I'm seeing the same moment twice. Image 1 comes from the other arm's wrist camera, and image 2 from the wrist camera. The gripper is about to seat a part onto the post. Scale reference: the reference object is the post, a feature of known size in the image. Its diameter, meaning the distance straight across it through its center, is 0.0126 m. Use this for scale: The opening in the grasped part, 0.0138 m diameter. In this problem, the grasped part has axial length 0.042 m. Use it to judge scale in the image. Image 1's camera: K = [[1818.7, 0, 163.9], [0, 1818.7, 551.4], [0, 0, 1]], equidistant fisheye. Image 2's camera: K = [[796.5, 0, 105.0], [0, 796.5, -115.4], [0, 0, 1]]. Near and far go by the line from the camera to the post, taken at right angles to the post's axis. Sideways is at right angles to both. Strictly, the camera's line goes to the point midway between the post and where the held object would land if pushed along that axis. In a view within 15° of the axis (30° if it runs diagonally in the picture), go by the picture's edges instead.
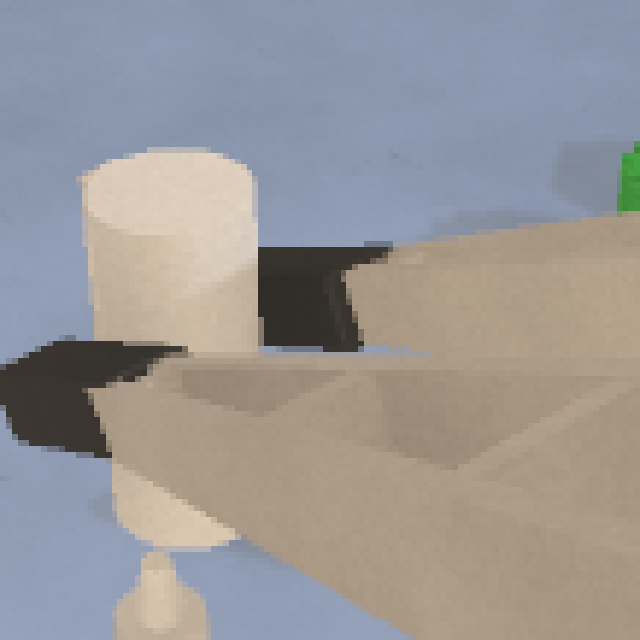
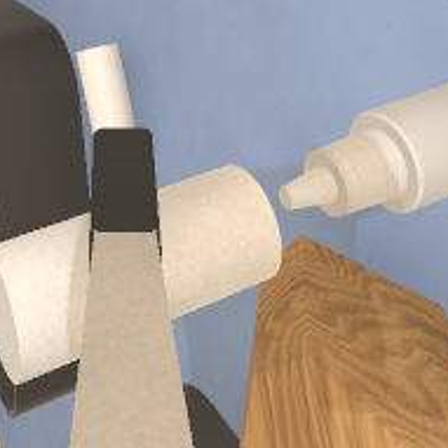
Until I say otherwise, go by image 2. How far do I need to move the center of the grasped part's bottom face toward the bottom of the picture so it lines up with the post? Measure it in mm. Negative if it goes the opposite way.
-1.1
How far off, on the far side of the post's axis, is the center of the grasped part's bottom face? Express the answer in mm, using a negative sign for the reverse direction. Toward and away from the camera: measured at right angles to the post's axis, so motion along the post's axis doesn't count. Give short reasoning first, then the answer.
Image 2: leading end at (248, 219), post at (285, 198)
Image 1: leading end at (189, 501), post at (156, 560)
Let g be the gap along the axis, d the offset away from image 2's camera, and s the offset downward in image 2
s ≈ 1.1 mm
In image 2 it looks 6.7 mm out along the axis: 0.86 g + 0.52 d = 6.7
In image 1 it looks 4.4 mm across the axis (right is positive): -0.98 d - 0.18 s = 4.4
Solving: g = 10.6 mm, d = -4.7 mm
So: -4.7
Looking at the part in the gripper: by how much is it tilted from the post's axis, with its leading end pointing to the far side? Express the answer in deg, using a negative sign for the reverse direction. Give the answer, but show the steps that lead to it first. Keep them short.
Leading end at (248, 219)
30 mm back along its center line: (78, 284)
If it were straight, that would be at (78, 284)
The difference has a component of 0.0 px to the far side
At about 1.99 px/mm, that's 0.0 / 1.99 = 0.0 mm
Its back end leans asin(0.0 / 30) = 0° that way
So: 0
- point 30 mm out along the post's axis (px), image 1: (140, 360)
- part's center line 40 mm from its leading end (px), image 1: (171, 206)
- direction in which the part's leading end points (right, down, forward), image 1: [0.06, 0.74, 0.67]
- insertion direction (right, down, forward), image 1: [0.06, 0.74, 0.67]
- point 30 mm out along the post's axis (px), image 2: (130, 256)
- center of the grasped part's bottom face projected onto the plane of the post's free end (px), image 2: (301, 199)
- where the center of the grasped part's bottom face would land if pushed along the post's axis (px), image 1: (193, 568)
